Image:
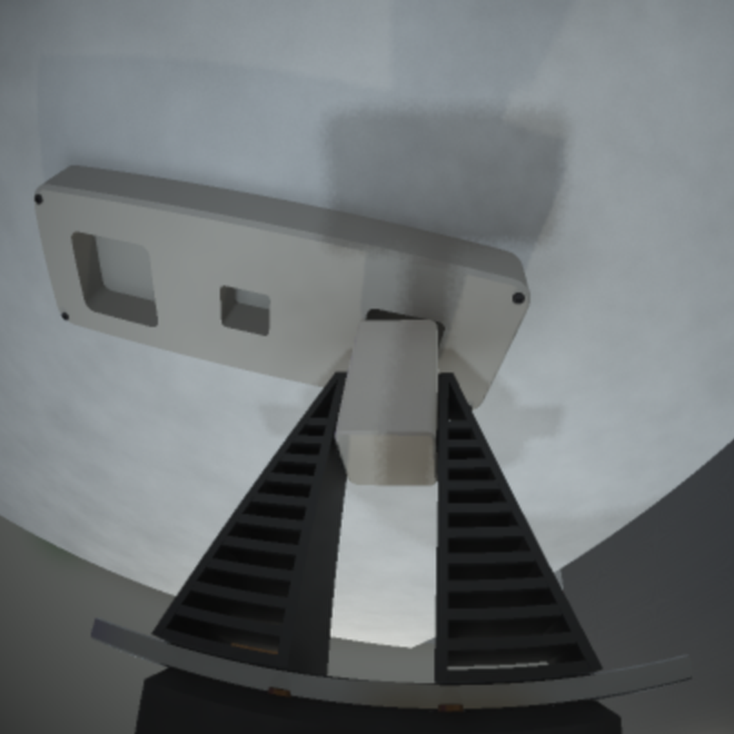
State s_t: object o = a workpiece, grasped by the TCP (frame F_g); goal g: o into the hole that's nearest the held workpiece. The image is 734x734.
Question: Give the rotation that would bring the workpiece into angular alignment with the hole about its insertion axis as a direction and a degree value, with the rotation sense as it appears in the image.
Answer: clockwise 16 deg

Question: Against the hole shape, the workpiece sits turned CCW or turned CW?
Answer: CCW

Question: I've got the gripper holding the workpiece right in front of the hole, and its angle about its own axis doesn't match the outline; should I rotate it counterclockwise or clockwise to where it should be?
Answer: Rotate it 16° clockwise.
